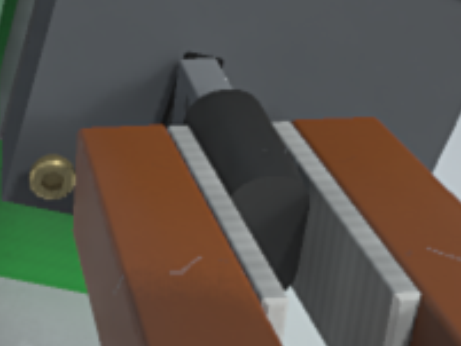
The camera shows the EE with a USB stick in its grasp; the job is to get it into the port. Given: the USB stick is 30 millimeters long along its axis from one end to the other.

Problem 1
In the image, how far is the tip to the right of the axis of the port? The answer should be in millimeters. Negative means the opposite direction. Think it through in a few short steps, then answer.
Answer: Tip at [192, 101], port at [189, 99]
Gap along the axis ≈ 0.5 mm
Pushed straight in, it lands at [191, 99]
Its miss has a component of 1.8 px right
Scale that way ≈ 8.32 px/mm
Offset = 1.8 / 8.32 = 0.2 mm
=> 0.2

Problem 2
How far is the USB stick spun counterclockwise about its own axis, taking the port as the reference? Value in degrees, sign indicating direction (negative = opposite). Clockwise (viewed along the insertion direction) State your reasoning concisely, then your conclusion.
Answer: Across its tip, its midline runs from [173, 101] to [210, 100]
Matched to the port, that would run from [174, 98] to [209, 103]
So it's rolled about 12° counterclockwise
=> 12

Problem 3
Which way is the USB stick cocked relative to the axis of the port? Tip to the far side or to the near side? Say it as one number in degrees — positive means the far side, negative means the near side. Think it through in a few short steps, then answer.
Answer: If it were straight, the USB stick would be seen about 29° from end-on
It's seen about 33° from end-on
Its tail end leans 33 - 29 = 4° to the far side, so its tip points to the near side
=> -4

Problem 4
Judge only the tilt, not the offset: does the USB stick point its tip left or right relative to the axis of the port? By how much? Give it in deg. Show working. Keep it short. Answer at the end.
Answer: Tip at [192, 101]
30 mm back along its center line: [261, 241]
If it were straight, that would be at [227, 235]
The difference has a component of 31.8 px right
At about 10.02 px/mm, that's 31.8 / 10.02 = 3.2 mm
Its tail end leans asin(3.2 / 30) = 6° that way, so its tip points left
=> 6° left
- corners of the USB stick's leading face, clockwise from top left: [178, 58], [215, 57], [204, 142], [169, 143]
